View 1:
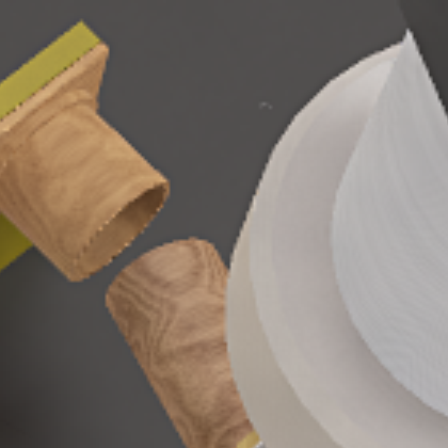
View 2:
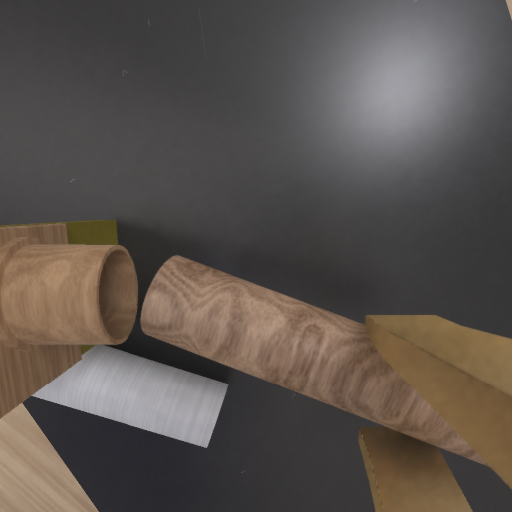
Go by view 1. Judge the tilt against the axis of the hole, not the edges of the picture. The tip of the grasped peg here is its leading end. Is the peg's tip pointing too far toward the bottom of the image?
No
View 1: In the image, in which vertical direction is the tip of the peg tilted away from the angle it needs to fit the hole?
Up
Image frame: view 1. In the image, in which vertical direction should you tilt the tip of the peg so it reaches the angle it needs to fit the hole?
Down
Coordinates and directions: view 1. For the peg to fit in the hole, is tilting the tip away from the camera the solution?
No
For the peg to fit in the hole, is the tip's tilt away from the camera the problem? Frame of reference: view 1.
Yes
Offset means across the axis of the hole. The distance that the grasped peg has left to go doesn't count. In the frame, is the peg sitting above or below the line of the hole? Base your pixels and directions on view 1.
Below
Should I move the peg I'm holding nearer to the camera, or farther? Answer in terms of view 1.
I should move it nearer.
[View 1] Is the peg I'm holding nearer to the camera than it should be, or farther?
It's farther than it should be.
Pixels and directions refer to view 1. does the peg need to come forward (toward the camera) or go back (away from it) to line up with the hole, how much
forward, 1 mm
